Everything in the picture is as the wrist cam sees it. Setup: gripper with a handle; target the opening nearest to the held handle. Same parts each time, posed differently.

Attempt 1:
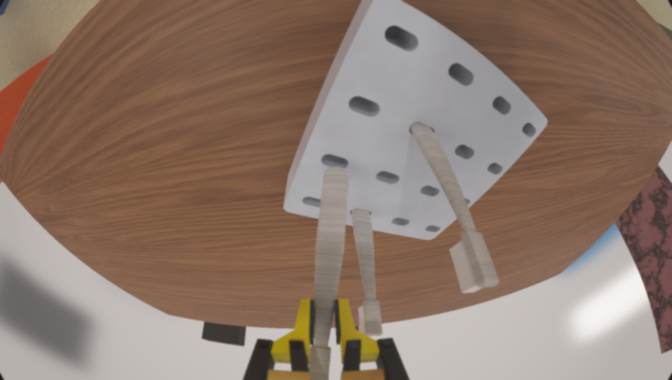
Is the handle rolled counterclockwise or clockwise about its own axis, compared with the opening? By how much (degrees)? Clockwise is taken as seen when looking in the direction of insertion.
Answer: counterclockwise, 28°
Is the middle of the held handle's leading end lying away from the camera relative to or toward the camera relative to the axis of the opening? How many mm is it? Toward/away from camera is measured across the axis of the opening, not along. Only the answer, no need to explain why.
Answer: away, 3.4 mm

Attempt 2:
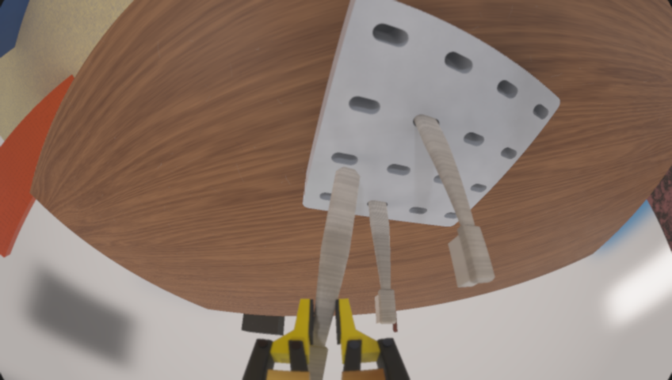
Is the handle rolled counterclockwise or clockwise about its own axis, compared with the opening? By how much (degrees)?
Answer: 0°
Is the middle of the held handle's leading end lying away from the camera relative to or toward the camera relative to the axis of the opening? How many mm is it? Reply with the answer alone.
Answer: away, 0.2 mm

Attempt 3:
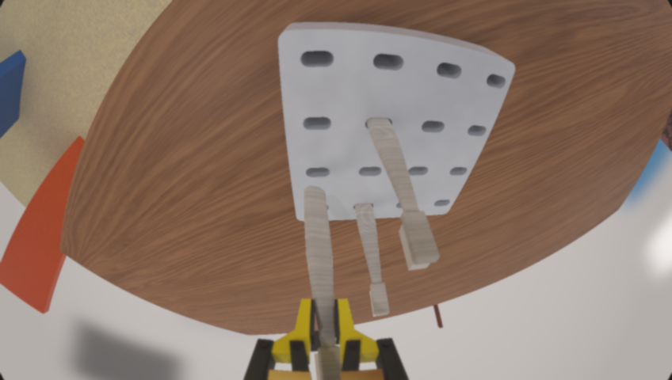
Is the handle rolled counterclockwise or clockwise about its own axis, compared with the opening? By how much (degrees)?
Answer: clockwise, 20°
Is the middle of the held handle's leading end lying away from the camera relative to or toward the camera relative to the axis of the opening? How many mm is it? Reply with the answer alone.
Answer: away, 2.3 mm

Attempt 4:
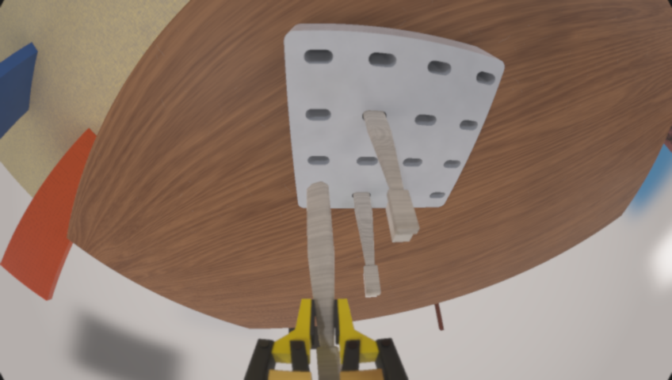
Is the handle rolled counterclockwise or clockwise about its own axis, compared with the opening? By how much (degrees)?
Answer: counterclockwise, 21°
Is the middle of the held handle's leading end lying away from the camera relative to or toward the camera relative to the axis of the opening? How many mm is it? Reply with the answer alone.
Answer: toward, 5.6 mm
